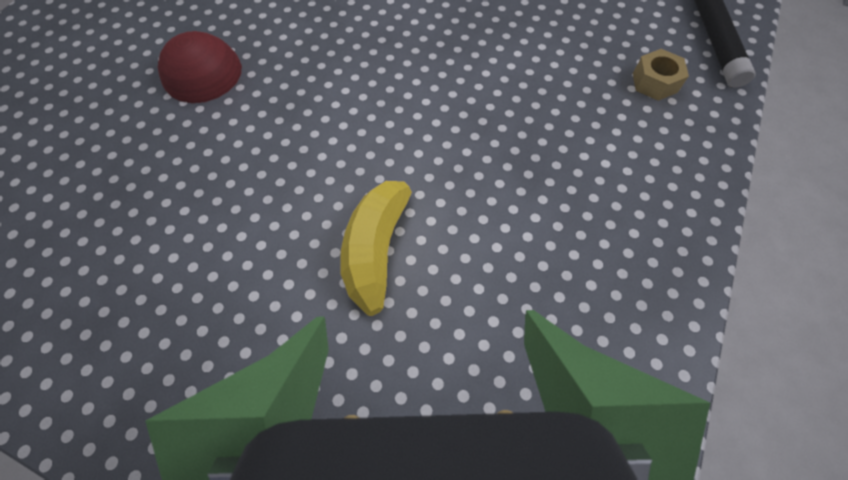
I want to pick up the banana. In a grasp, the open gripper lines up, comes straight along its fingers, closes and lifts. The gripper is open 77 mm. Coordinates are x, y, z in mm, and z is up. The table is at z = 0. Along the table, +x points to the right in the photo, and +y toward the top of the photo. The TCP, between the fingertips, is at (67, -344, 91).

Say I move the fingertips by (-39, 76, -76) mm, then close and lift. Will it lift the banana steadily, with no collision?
Yes

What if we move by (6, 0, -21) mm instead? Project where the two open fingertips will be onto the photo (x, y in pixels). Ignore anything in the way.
(349, 345) and (528, 339)

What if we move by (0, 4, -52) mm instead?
(349, 351) and (503, 347)

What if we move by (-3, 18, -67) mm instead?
(349, 332) and (492, 327)

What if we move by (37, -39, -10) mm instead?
(422, 443) and (630, 436)
